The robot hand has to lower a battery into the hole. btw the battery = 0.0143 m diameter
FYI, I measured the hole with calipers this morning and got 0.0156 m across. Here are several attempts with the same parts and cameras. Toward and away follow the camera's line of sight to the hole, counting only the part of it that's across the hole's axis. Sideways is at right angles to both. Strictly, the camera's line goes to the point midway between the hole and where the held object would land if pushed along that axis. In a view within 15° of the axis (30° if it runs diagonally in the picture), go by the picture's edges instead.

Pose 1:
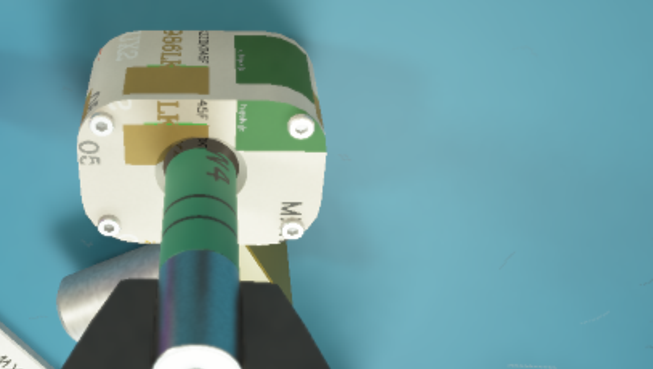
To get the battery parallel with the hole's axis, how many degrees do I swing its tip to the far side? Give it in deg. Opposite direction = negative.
0.0
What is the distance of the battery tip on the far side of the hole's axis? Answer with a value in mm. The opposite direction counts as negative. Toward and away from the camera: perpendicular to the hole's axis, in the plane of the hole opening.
0
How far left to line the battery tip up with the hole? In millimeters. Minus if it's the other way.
0
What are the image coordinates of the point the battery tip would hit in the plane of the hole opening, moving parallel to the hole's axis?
[200, 173]
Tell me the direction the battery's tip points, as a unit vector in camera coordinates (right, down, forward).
[0.04, -0.57, 0.82]

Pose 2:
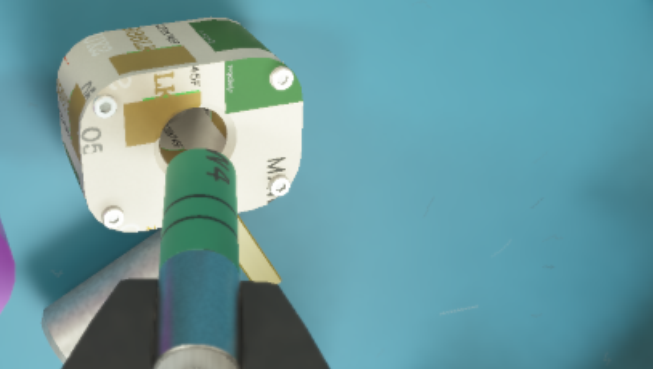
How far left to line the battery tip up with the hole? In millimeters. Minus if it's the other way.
-3
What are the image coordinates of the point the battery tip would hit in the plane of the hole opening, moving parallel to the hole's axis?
[183, 148]
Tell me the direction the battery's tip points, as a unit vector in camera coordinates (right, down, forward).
[0.04, -0.57, 0.82]
